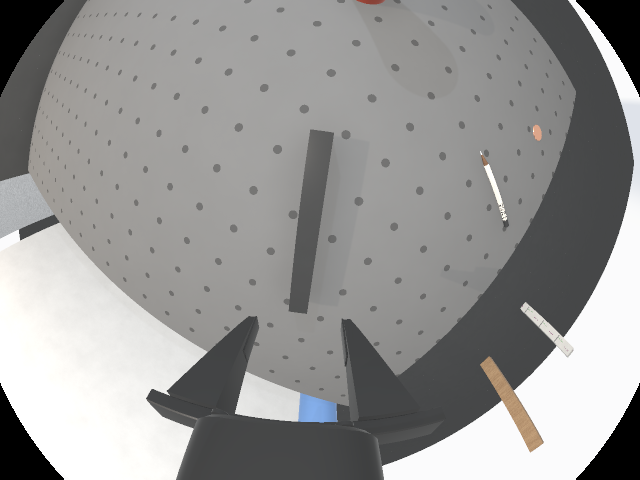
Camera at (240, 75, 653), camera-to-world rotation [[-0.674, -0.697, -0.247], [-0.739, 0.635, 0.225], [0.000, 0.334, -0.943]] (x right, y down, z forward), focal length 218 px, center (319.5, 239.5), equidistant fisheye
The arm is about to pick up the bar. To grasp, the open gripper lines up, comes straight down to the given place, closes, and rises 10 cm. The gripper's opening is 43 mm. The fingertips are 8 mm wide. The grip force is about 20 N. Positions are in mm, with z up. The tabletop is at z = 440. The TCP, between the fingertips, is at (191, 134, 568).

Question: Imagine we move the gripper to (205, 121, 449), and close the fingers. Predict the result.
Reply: It's held firmly, and lifts cleanly.

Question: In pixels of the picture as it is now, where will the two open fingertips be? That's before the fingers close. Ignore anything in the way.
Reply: (286, 225) and (330, 225)

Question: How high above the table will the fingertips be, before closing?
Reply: 9 mm
